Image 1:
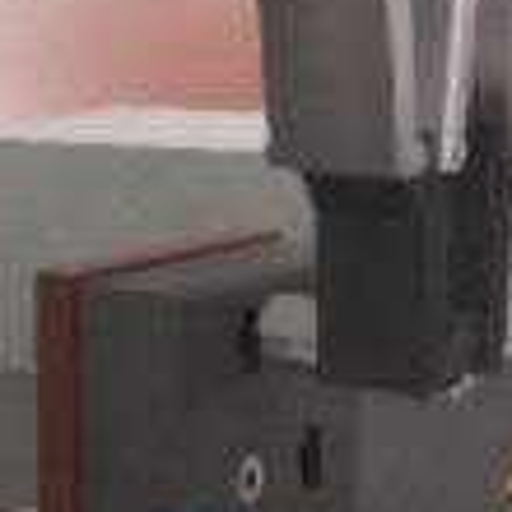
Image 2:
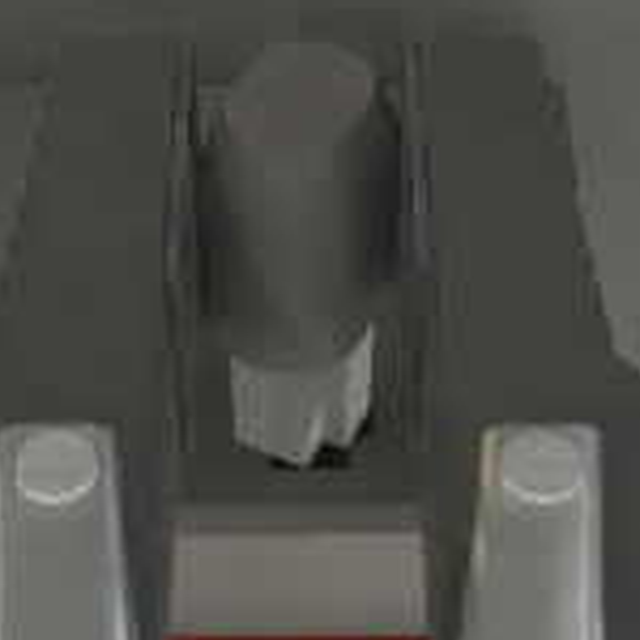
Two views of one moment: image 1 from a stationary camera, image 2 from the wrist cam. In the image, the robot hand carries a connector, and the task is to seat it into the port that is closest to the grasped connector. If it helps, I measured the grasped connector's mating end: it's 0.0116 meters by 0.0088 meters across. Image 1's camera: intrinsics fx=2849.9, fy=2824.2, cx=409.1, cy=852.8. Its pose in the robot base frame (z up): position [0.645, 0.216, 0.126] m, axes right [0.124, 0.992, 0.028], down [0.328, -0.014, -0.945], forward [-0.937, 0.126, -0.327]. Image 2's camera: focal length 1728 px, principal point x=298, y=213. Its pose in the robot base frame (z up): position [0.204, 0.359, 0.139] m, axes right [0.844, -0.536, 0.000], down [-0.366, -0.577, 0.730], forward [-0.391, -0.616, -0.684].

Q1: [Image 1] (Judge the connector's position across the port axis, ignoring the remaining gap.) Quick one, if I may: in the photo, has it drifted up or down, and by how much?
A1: Up, 2.1 mm

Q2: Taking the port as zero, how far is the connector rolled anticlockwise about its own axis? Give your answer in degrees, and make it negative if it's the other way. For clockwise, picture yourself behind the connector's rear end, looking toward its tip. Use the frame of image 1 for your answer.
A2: -26

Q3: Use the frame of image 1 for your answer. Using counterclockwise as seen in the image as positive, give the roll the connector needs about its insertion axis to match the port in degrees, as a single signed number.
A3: 26

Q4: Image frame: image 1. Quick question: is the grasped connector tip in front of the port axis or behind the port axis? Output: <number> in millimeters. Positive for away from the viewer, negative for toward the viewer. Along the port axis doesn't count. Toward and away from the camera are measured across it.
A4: 0.5

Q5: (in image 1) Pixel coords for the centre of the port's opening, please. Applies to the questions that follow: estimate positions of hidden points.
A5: x=251, y=340

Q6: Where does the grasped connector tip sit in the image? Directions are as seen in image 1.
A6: x=271, y=330

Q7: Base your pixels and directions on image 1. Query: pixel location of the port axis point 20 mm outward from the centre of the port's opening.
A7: x=352, y=351

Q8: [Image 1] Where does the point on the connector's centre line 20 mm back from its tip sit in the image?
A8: x=373, y=341

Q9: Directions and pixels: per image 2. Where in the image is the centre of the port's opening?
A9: x=309, y=412

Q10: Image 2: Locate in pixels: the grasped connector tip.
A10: x=299, y=406

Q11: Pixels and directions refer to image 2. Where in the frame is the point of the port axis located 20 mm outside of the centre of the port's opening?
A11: x=308, y=264

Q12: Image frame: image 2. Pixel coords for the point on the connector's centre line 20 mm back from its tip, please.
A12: x=299, y=252

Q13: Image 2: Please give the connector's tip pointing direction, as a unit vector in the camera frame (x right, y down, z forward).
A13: [0.00, 0.69, 0.73]

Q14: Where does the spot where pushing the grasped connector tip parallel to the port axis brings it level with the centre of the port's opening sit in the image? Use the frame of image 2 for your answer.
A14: x=299, y=430

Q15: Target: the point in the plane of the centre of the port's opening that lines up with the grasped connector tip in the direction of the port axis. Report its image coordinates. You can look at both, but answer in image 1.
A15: x=253, y=329

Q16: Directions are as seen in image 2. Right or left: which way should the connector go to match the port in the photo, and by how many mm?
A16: Right, 0.8 mm
